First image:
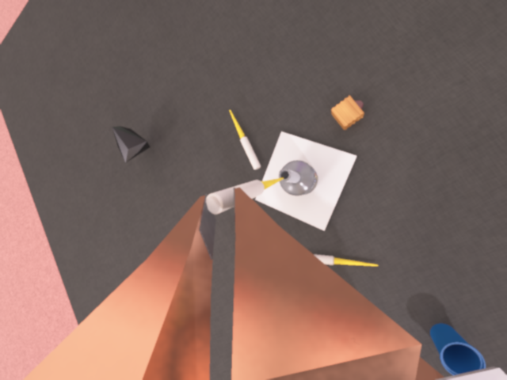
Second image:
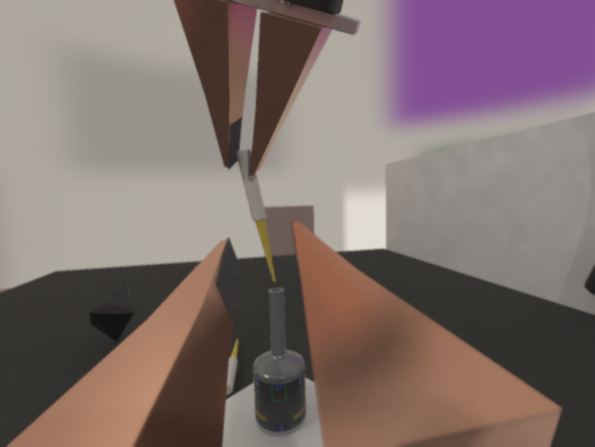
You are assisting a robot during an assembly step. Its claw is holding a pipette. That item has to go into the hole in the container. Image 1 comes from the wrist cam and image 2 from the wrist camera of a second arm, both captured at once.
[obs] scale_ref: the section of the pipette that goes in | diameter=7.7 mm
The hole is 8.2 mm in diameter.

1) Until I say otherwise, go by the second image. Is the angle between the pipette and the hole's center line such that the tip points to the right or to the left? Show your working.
Tip at (274, 281)
50 mm back along its center line: (259, 219)
If it were straight, that would be at (272, 217)
The difference has a component of 12.4 px to the left
At about 1.33 px/mm, that's 12.4 / 1.33 = 9.3 mm
Its back end leans asin(9.3 / 50) = 11° that way, so its tip points to the right
So: Right
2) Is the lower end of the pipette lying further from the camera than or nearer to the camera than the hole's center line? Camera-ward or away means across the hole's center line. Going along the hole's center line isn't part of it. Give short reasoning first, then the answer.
The second image: tip at (274, 281), hole at (276, 289)
The first image: tip at (282, 178), hole at (284, 174)
Let g be the gap along the axis, d the offset away from the second image's camera, and s the offset to the right in the second image
s ≈ -1.2 mm
In the second image it looks 6.3 mm out along the axis: 0.95 g + 0.3 d = 6.3
In the first image it looks 3.2 mm across the axis (down is positive): -0.76 d - 0.65 s = 3.2
Solving: g = 7.6 mm, d = -3.2 mm
So: Nearer
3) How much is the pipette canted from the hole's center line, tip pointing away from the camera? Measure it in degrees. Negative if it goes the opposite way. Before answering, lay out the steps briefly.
If it were straight, the pipette would be seen about 74° from end-on
It's seen about 69° from end-on
Its back end leans 74 - 69 = 5° nearer to the camera, so its tip points further from the camera
So: 5
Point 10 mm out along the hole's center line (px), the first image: (282, 174)
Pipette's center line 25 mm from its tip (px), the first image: (271, 182)
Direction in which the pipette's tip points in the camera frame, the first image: [0.47, -0.16, 0.87]
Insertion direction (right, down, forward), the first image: [0.36, 0.01, 0.93]
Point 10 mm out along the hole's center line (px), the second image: (276, 277)
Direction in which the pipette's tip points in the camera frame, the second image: [0.21, 0.96, 0.19]
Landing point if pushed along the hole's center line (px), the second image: (274, 291)
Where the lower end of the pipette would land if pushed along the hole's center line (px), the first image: (284, 178)
